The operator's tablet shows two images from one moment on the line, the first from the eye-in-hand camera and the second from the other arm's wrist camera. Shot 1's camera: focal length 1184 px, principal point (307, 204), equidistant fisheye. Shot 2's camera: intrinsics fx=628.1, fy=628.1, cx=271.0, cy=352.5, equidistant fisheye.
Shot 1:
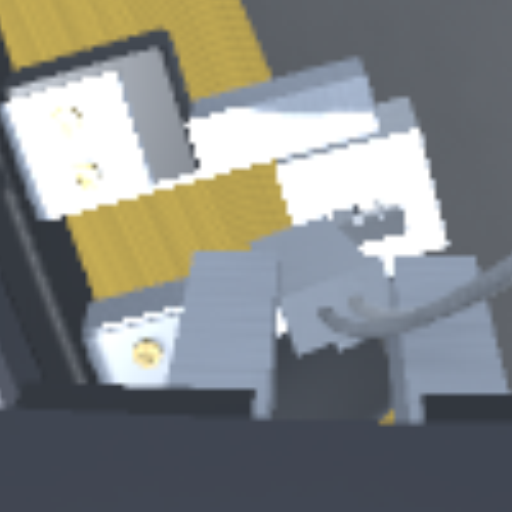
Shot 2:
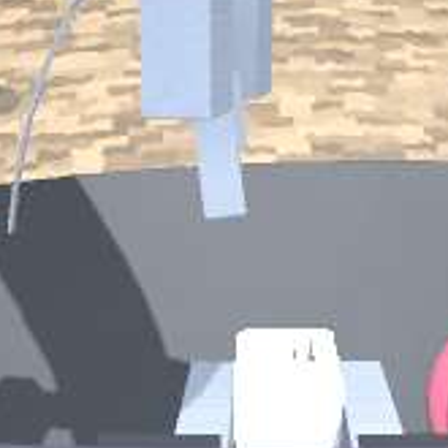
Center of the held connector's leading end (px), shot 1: (294, 250)
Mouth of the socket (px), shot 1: (370, 222)
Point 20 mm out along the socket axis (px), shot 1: (382, 291)
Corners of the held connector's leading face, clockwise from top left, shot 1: (248, 242), (325, 213), (339, 258), (263, 287)
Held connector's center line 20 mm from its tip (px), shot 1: (338, 305)
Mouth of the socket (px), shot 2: (295, 347)
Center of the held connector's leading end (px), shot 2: (226, 215)
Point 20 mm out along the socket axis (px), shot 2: (297, 234)
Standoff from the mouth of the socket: 25.5 mm
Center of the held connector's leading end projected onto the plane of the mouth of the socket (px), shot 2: (231, 371)
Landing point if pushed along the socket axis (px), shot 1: (291, 165)

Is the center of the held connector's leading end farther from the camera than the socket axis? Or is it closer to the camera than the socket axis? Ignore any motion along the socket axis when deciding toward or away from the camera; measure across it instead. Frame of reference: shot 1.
Closer

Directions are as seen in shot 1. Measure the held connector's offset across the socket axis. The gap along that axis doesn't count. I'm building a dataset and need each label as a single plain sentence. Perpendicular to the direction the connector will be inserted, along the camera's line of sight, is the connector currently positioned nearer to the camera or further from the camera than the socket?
It is positioned nearer to the camera.

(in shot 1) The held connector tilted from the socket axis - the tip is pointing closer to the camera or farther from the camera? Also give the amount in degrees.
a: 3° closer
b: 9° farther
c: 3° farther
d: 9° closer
b

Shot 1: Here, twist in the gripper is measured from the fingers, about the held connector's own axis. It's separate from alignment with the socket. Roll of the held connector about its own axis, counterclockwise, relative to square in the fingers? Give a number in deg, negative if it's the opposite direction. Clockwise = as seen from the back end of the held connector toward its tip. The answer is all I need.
19

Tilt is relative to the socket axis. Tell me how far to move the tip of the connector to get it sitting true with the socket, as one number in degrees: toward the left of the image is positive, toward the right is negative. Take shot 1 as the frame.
-12°

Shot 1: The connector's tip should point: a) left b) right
b

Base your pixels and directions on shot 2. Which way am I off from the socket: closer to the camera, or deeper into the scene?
Closer to the camera.

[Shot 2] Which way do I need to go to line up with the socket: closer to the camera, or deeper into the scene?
Deeper into the scene.

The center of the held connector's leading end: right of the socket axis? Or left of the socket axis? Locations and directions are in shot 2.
Left
